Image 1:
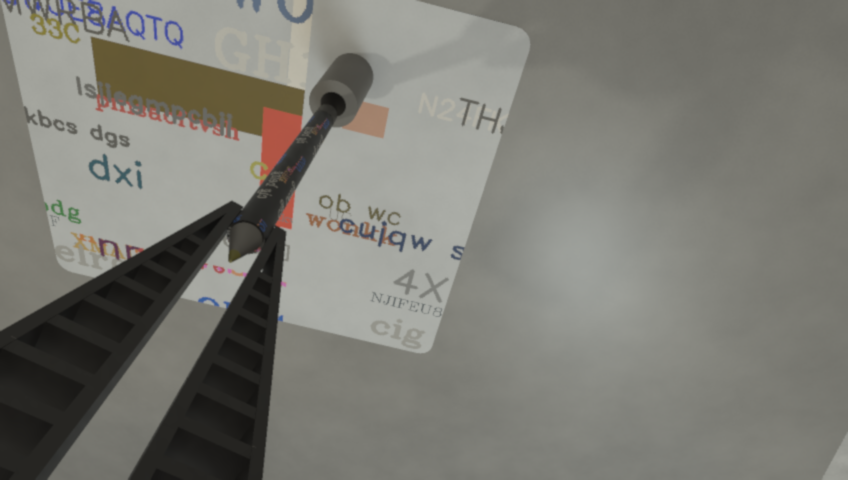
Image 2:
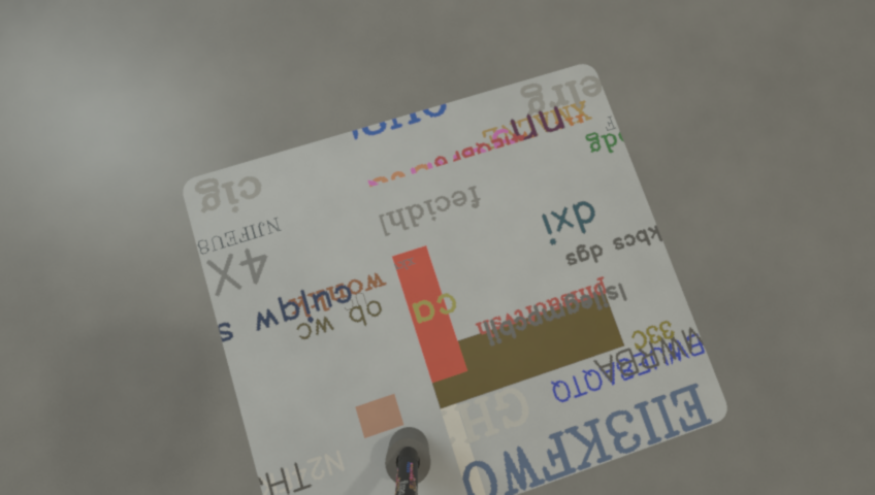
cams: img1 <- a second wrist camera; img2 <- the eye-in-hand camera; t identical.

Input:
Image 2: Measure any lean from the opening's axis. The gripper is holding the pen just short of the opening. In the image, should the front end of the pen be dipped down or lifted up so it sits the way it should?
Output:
down
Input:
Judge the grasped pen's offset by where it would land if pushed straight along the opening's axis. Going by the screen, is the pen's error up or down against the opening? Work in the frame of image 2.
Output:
The error is up on the screen.
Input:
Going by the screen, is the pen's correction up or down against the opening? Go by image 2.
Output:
The correction is down on the screen.
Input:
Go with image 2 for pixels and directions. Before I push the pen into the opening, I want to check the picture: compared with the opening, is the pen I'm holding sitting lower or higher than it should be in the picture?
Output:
higher
